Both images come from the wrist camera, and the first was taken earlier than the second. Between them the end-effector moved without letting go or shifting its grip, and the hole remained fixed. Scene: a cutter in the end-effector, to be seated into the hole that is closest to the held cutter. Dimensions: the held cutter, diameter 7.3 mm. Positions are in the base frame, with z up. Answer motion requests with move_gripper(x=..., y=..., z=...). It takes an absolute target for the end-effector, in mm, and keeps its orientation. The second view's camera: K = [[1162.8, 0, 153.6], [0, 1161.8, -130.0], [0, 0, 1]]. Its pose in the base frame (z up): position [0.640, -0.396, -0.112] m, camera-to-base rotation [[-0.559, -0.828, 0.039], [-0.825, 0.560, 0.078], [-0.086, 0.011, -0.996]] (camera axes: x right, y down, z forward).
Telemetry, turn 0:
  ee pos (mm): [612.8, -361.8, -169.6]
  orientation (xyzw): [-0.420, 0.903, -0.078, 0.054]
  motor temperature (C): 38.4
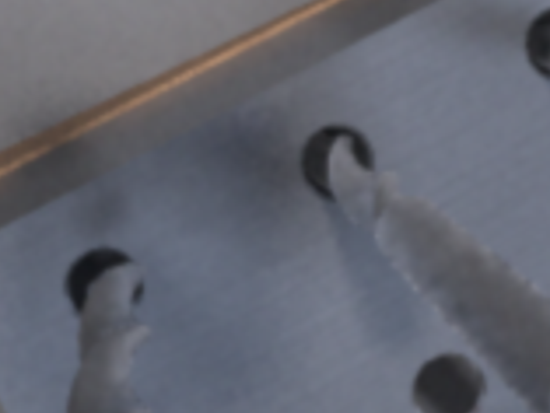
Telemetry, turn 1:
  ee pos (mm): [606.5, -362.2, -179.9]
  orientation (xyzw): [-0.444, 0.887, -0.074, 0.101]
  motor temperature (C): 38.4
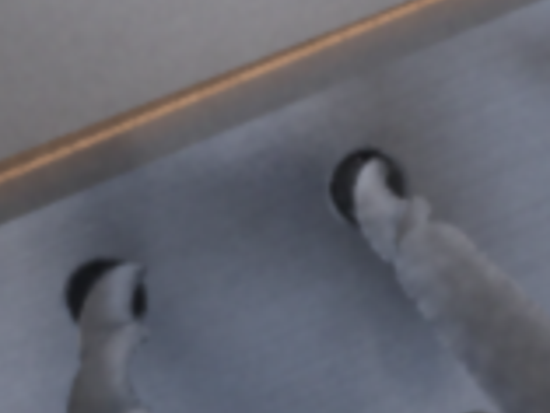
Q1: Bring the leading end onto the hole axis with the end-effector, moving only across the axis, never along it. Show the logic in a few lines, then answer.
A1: Now at [606.5, -362.2, -179.9]
Move by [-1.2, 2.5, 0.3]
x: 606.5 - 1.2 = 605.3
y: -362.2 + 2.5 = -359.7
z: -179.9 + 0.3 = -179.6
Answer: move_gripper(x=605.3, y=-359.7, z=-179.6)
